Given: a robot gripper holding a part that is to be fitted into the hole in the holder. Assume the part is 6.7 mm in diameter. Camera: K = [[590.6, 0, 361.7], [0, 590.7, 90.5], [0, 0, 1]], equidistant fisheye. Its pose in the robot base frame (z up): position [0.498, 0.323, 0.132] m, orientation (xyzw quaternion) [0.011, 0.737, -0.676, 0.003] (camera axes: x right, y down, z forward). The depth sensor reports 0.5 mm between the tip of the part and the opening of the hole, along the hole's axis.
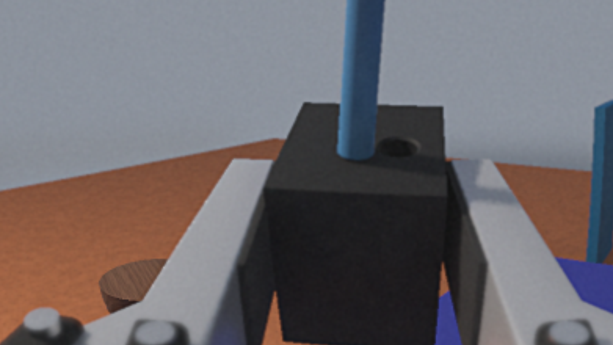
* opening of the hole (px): (398, 146)
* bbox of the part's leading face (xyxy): [337, 144, 373, 159]
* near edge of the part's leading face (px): (355, 159)
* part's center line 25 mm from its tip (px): (364, 21)
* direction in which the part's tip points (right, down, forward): [-0.06, 0.94, 0.32]
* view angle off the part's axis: 65°
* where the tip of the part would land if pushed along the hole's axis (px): (355, 154)
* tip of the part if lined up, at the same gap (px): (398, 144)
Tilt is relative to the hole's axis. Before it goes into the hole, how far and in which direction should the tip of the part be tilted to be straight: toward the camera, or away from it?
4° away from the camera
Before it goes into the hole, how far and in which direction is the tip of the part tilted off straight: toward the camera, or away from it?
4° toward the camera
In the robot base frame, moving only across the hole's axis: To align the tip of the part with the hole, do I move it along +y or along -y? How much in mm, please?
-y, 2.5 mm
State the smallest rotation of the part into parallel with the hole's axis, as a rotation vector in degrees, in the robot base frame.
[-4, 4, -1]
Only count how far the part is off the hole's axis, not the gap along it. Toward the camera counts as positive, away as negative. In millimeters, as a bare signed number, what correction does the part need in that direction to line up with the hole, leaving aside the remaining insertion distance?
-3.0
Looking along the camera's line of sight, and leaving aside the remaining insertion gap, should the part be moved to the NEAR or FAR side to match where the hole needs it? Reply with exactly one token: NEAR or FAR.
FAR
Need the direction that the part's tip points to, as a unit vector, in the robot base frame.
[0.08, -0.24, -0.97]
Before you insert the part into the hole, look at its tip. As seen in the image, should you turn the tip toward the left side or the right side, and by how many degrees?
The right side, 4 degrees
